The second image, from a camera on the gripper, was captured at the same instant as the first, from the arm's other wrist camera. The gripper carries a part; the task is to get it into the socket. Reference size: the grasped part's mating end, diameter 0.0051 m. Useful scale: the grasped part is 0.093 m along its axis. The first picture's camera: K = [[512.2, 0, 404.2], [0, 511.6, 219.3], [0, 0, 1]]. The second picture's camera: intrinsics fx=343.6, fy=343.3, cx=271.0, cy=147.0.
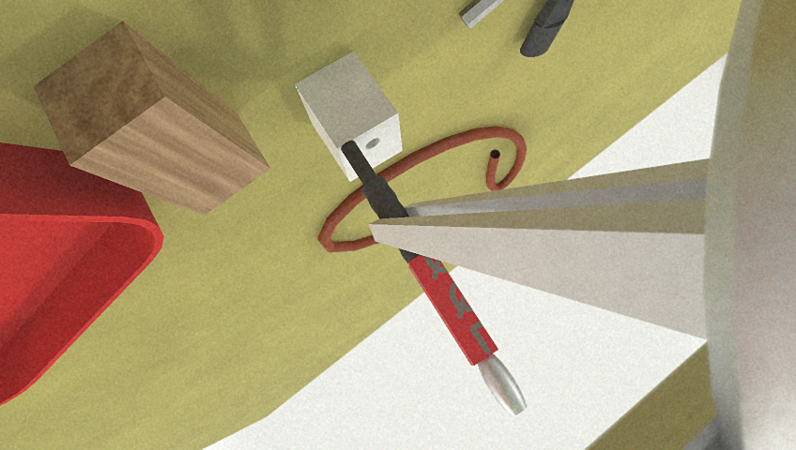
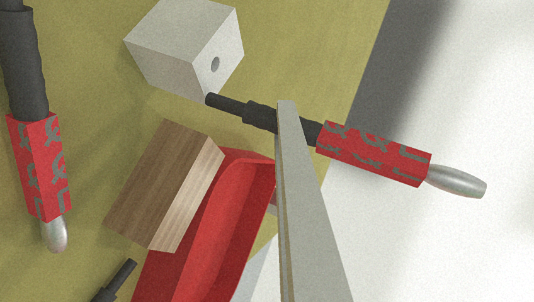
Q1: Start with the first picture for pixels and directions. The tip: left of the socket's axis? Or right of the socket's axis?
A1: Left

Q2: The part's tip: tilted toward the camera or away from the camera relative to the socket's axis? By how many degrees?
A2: Toward, 1.8°

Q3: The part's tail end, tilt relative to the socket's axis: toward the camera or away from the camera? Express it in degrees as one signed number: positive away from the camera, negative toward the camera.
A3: 1.8

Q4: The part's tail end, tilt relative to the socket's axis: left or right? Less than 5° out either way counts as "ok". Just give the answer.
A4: ok

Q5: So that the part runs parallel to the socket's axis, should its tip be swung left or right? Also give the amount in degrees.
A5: Left, 1.0°

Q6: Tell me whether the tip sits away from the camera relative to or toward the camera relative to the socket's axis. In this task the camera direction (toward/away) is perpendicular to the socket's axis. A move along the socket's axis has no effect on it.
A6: Toward

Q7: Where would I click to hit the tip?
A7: (347, 145)

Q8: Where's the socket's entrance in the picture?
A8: (372, 143)

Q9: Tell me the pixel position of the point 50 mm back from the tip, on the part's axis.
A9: (433, 278)

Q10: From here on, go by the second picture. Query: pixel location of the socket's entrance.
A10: (215, 64)

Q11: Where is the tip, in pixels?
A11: (208, 98)

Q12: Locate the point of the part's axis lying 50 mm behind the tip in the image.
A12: (342, 143)

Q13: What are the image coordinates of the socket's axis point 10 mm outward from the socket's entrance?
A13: (240, 72)

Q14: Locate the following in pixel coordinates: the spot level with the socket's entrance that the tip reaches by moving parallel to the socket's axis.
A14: (208, 98)

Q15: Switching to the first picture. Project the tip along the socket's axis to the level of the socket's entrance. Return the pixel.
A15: (347, 144)

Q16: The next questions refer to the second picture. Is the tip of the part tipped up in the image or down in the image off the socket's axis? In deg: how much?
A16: Down, 1.3°

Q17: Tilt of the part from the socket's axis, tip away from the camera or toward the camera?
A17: Toward

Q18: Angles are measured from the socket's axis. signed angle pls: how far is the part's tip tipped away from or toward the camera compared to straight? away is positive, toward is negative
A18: -1.6°
